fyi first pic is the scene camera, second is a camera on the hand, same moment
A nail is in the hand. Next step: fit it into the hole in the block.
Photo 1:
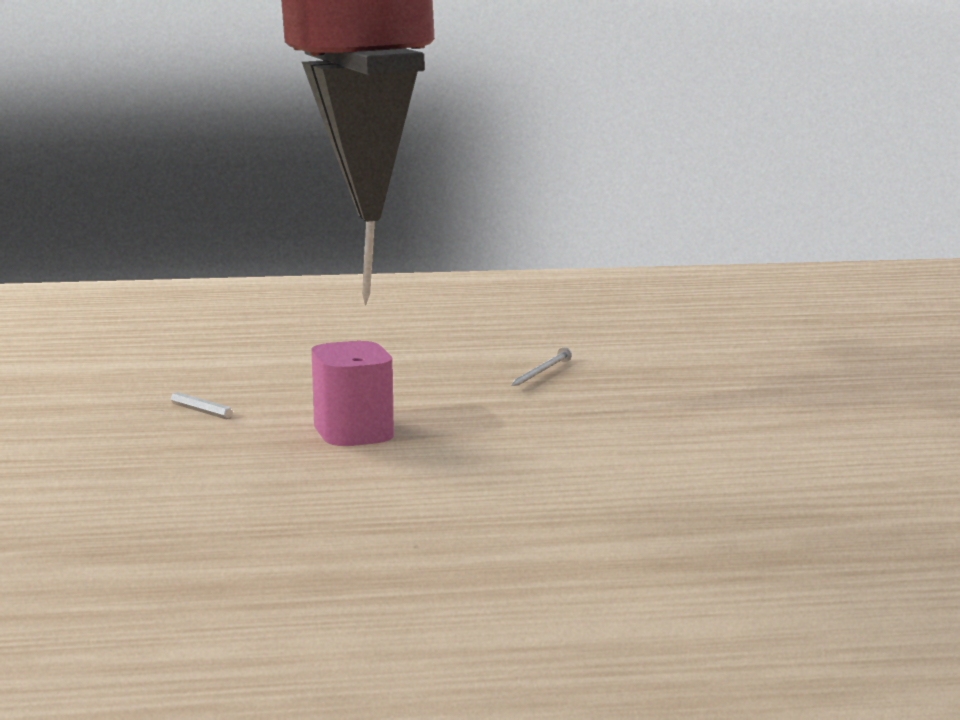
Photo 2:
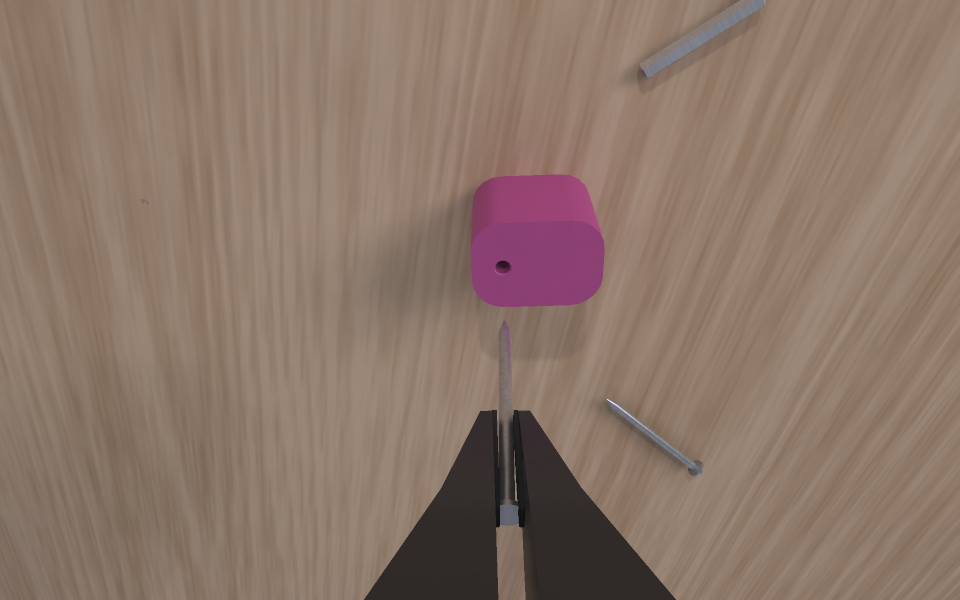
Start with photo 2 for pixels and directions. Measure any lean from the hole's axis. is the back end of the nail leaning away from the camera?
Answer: yes

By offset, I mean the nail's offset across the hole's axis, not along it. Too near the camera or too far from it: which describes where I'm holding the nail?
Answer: Too far from it.

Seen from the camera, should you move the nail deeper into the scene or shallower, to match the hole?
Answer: Shallower
